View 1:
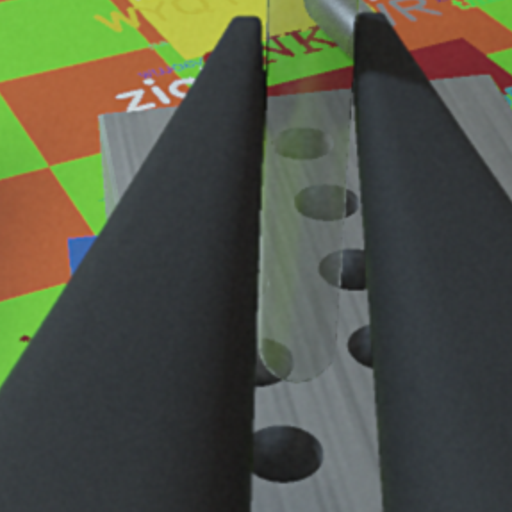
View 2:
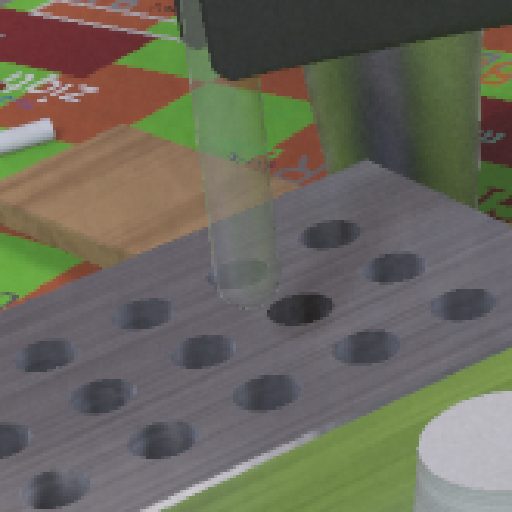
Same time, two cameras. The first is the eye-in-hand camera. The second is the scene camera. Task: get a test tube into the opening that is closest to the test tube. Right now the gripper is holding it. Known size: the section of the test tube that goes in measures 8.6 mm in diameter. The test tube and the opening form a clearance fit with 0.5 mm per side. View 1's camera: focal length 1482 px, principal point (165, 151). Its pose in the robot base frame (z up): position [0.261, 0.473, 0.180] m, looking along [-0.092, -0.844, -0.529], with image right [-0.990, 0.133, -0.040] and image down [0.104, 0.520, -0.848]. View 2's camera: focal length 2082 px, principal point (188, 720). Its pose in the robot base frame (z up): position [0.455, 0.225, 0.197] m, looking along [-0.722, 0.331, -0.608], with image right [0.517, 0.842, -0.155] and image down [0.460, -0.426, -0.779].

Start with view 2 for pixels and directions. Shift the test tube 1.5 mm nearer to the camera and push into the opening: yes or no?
No. Tilt the test tube's top 2° nearer to the camera, pivoting on its bottom. Then make that move, and guide it straight in.
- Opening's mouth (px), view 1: (282, 453)
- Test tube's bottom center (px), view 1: (296, 372)
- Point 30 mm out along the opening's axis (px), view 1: (282, 244)
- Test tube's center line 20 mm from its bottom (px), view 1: (302, 230)
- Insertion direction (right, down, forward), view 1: [0.04, 0.85, 0.53]
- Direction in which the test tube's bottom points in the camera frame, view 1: [0.02, 0.82, 0.57]
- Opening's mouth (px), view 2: (267, 392)
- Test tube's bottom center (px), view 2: (251, 305)
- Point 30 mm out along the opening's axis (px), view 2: (236, 186)
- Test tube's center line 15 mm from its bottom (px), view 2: (238, 198)
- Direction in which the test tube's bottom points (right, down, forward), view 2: [0.13, 0.81, 0.58]
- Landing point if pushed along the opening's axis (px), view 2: (263, 387)
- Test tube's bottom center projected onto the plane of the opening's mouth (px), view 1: (295, 454)
